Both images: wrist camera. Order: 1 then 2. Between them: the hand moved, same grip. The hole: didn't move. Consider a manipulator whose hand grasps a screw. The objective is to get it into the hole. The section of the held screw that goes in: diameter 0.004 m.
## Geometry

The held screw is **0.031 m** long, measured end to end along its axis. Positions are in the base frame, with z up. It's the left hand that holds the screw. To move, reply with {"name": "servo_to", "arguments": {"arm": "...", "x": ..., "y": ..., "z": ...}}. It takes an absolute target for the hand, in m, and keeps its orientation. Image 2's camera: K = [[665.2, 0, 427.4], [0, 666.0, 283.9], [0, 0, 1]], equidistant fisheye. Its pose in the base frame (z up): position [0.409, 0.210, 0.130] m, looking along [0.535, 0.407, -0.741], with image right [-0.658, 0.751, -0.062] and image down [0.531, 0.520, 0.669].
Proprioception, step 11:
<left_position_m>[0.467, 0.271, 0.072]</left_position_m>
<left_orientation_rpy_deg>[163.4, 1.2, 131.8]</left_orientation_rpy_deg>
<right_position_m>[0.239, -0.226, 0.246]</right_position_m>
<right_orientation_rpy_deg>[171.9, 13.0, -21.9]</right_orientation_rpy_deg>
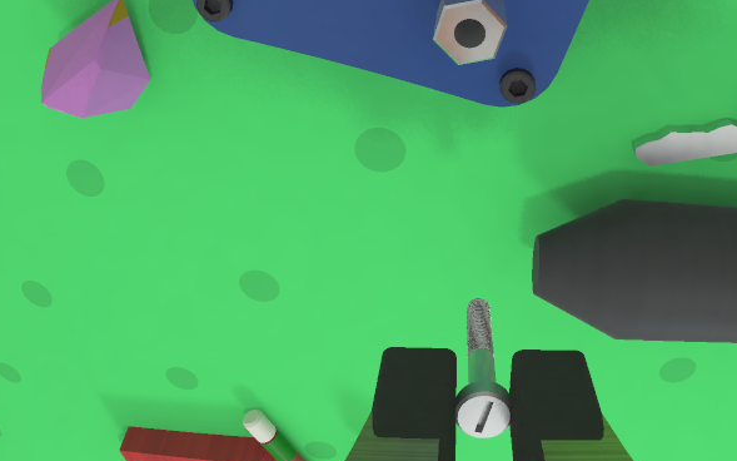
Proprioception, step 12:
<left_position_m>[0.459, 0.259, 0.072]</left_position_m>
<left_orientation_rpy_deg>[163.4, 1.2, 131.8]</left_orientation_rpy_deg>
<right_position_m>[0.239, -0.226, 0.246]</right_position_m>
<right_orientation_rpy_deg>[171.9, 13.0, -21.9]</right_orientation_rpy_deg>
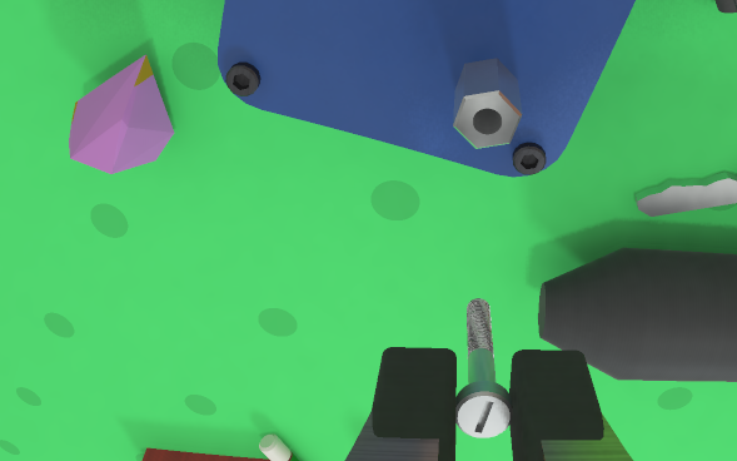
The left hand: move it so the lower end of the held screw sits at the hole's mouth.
{"name": "servo_to", "arguments": {"arm": "left", "x": 0.436, "y": 0.239, "z": 0.064}}
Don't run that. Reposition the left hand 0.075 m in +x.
{"name": "servo_to", "arguments": {"arm": "left", "x": 0.534, "y": 0.259, "z": 0.072}}
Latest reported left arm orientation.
[163.4, 1.2, 131.8]
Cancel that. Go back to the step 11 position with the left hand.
{"name": "servo_to", "arguments": {"arm": "left", "x": 0.467, "y": 0.271, "z": 0.072}}
